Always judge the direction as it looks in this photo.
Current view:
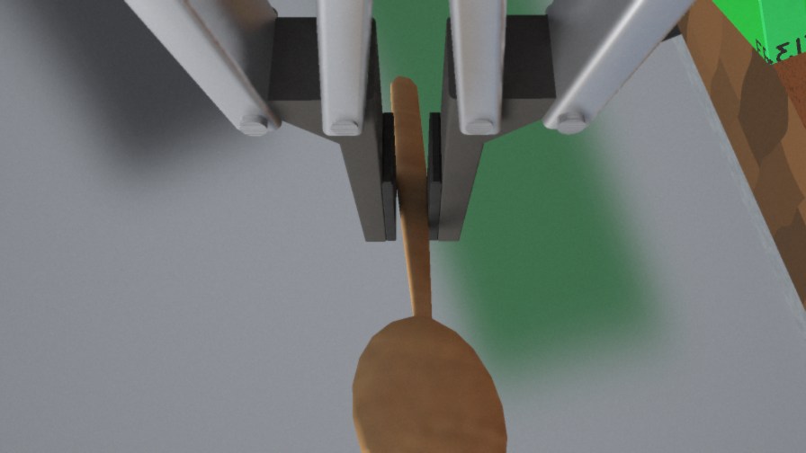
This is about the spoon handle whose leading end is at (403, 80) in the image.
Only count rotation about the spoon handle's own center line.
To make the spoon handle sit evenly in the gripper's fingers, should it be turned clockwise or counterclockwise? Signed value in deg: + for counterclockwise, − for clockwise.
16
